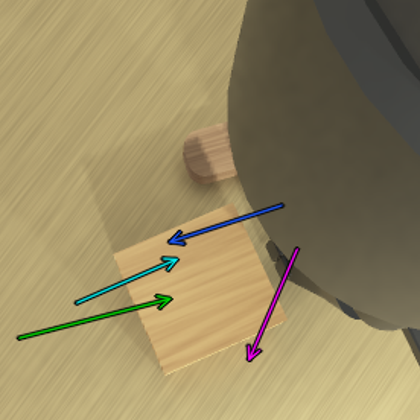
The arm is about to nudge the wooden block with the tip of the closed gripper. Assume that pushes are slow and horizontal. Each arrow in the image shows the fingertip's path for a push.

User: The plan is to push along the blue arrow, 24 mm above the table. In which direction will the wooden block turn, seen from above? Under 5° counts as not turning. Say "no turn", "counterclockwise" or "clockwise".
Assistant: counterclockwise
